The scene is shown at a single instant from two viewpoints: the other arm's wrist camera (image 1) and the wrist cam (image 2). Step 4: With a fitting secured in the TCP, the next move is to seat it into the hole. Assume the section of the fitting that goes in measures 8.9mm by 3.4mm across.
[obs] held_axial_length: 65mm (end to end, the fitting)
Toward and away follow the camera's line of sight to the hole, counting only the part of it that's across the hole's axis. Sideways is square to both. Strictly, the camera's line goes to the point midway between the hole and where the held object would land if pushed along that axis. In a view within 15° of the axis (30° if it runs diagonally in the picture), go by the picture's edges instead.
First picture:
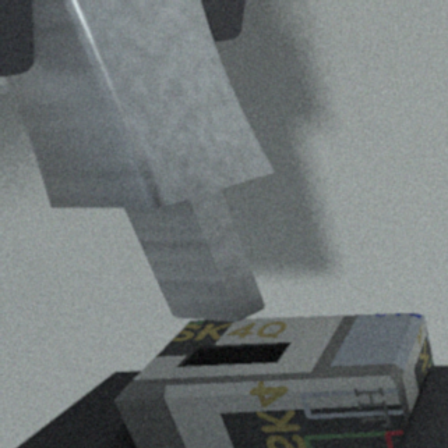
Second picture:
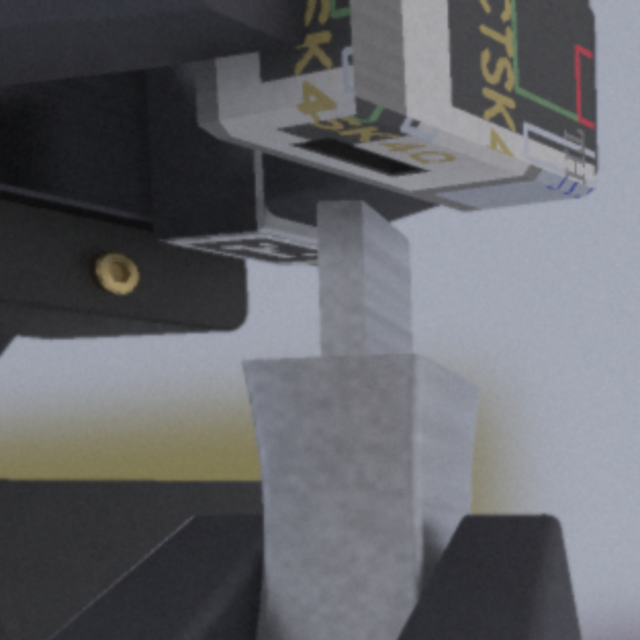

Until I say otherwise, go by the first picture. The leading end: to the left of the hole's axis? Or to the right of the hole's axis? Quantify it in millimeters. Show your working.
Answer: Leading end at (220, 313), hole at (235, 354)
Gap along the axis ≈ 4.9 mm
Pushed straight in, it lands at (234, 354)
Its miss has a component of 0.8 px to the left
Scale that way ≈ 10.92 px/mm
Offset = 0.8 / 10.92 = 0.1 mm
So: left, 0.1 mm

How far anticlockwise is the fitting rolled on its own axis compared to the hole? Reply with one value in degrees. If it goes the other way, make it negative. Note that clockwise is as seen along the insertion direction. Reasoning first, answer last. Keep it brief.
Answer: Across its leading end, its midline runs from (206, 319) to (233, 307)
Matched to the hole, that would run from (212, 319) to (227, 307)
So it's rolled about 25° clockwise
So: -25

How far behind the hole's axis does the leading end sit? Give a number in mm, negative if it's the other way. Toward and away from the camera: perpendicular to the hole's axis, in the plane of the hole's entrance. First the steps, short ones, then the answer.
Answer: The first picture: leading end at (220, 313), hole at (235, 354)
The second picture: leading end at (365, 220), hole at (363, 158)
Let g be the gap along the axis, d the offset away from the first picture's camera, and s the offset to the right in the first picture
s ≈ -0.1 mm
In the first picture it looks 4.4 mm out along the axis: 0.9 g + 0.45 d = 4.4
In the second picture it looks 4.8 mm out along the axis: 0.97 g - 0.25 d + 0.06 s = 4.8
Solving: g = 4.9 mm, d = -0.1 mm
So: -0.1

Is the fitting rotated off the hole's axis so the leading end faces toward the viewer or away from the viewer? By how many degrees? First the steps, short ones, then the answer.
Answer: If it were straight, the fitting would be seen about 66° from end-on
It's seen about 73° from end-on
Its back end leans 73 - 66 = 7° away from the viewer, so its leading end points toward the viewer
So: toward, 7°

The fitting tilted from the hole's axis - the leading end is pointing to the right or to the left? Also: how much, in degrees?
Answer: right, 3°
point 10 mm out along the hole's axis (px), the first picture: (204, 267)
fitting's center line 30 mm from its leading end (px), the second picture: (376, 589)
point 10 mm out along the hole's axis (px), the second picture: (369, 283)
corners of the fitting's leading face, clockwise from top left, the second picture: (319, 201), (362, 200), (407, 237), (368, 239)
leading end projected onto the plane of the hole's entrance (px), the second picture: (362, 158)
